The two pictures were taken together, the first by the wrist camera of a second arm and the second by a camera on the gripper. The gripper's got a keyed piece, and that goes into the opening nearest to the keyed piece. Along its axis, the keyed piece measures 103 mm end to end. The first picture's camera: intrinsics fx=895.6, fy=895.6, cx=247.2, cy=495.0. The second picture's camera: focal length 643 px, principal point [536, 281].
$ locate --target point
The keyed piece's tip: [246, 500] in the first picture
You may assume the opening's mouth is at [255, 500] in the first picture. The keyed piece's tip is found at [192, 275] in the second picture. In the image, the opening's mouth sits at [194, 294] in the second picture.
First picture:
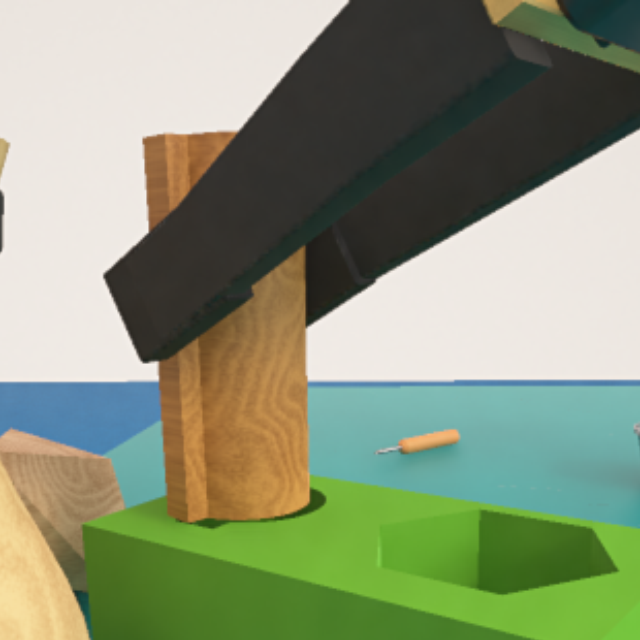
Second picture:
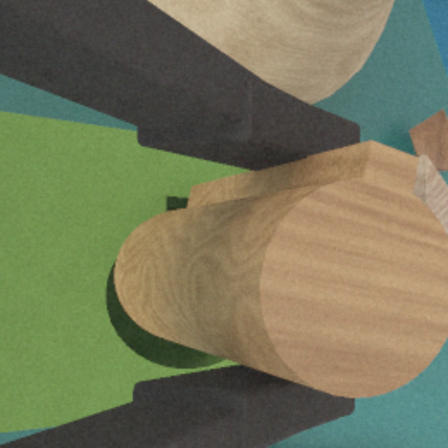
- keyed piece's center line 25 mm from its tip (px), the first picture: [242, 419]
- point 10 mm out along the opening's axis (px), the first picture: [253, 469]
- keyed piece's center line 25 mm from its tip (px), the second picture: [221, 277]
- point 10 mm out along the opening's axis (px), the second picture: [205, 295]
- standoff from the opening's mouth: 0.0016 m
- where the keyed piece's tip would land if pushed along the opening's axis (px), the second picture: [190, 275]
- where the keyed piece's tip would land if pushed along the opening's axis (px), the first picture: [246, 505]

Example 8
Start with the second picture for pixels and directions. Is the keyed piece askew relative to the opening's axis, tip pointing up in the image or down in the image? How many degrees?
0°

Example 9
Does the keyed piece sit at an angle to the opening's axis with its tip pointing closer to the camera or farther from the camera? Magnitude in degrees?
0°

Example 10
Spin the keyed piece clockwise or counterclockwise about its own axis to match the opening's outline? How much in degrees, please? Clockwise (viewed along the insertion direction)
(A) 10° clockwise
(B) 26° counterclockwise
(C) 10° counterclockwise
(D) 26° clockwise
C

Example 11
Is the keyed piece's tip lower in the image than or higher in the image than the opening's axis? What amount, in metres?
0.0054 m higher

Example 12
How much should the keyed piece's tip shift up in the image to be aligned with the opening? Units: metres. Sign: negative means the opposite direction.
-0.0054

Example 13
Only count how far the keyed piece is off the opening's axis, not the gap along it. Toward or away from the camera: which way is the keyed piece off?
Toward the camera

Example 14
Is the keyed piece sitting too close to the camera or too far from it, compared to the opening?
Too close
